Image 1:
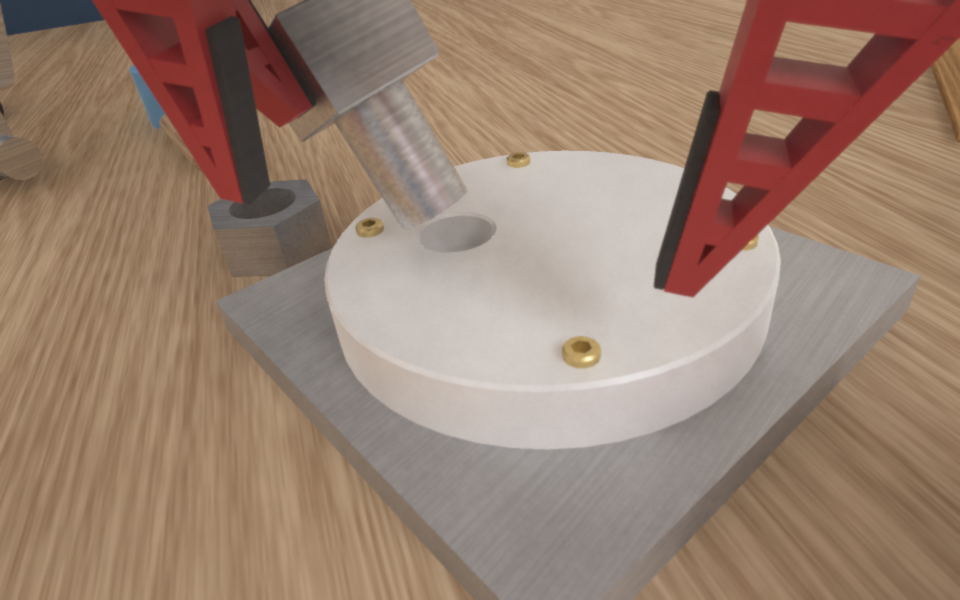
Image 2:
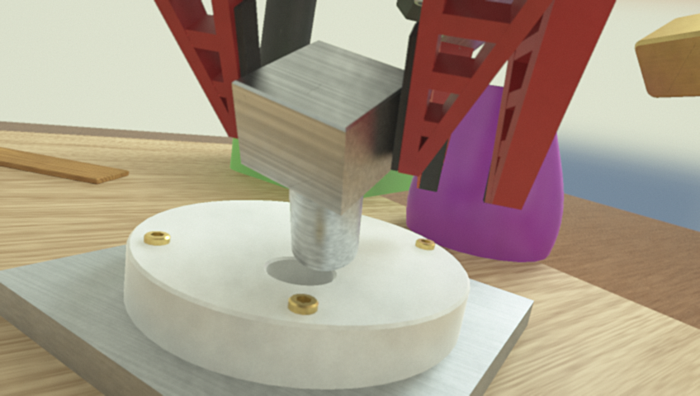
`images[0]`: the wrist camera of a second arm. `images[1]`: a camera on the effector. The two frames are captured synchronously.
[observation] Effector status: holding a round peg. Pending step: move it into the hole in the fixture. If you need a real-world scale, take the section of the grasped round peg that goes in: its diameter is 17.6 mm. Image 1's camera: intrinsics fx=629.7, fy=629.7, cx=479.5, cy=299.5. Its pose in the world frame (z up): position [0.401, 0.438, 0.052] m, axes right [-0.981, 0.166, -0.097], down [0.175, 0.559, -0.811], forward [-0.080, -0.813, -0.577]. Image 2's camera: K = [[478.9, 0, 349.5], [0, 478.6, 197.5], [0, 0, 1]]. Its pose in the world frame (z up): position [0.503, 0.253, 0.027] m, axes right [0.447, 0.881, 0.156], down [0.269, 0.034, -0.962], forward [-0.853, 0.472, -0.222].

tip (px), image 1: [435, 209]
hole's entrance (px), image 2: [300, 270]
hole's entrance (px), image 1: [455, 231]
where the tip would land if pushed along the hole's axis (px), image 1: [440, 241]
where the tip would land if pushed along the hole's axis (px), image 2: [320, 276]
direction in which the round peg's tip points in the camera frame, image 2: [-0.05, 0.76, 0.65]

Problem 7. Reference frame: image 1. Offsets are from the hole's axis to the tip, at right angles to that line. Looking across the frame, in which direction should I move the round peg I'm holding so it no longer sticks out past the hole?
To the right.

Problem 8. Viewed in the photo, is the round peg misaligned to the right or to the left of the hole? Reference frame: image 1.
Left
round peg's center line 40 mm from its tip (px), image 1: [335, 47]
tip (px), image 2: [325, 245]

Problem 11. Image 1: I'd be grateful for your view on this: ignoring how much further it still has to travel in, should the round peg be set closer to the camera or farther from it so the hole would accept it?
farther

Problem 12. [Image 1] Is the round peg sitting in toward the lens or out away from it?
in

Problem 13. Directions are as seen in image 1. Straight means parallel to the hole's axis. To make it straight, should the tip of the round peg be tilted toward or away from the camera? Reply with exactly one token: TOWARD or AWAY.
AWAY

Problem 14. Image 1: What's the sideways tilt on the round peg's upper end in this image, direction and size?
Left, 23°

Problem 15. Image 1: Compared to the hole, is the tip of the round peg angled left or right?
Right.
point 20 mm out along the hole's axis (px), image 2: [310, 198]
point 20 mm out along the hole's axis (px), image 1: [445, 153]
